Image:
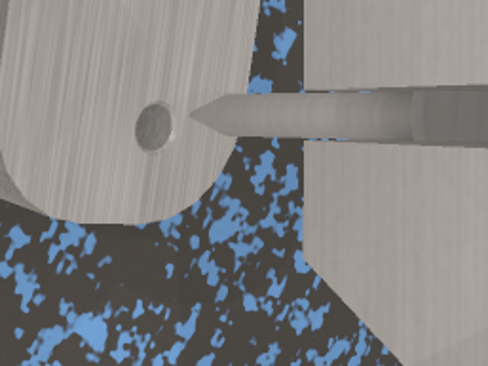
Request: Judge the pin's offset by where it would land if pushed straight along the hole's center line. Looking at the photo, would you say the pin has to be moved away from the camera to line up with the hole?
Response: Yes
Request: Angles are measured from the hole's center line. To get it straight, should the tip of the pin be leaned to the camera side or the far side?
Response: Lean it 7° to the camera side.
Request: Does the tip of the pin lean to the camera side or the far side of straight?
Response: It leans to the far side, by 7°.
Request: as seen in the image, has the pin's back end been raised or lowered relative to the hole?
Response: it's been raised.
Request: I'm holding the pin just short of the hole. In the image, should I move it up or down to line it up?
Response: down
